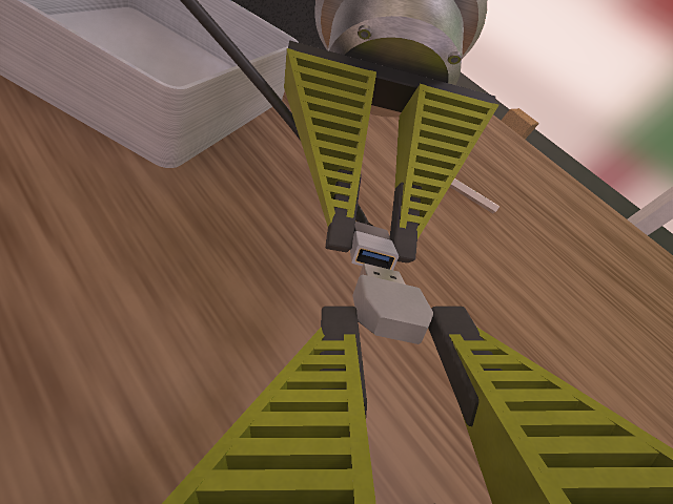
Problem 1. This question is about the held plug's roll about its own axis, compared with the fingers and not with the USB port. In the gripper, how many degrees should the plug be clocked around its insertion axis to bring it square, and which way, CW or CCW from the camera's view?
15° CCW
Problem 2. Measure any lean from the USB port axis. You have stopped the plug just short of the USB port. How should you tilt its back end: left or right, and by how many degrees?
Left, 2°
